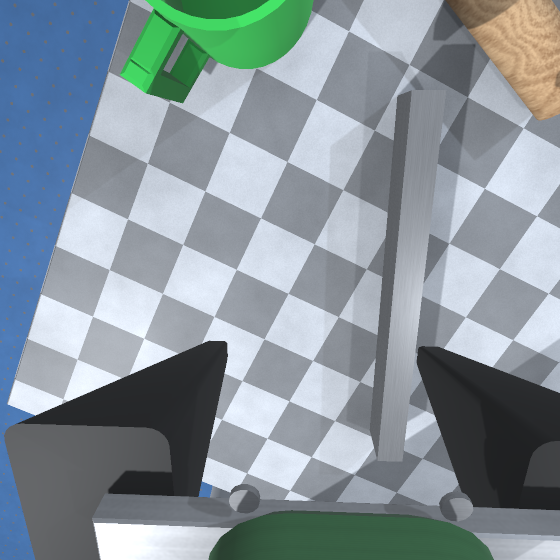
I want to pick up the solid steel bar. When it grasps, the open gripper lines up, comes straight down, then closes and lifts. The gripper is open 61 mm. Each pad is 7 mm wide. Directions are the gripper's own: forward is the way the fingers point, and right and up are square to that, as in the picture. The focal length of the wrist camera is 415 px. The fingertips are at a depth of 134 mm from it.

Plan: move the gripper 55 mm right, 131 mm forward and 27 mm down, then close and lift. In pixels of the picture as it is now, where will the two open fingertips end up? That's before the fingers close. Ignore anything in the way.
(345, 288) and (442, 290)

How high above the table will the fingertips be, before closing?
11 mm

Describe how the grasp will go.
It's held firmly, and lifts cleanly.
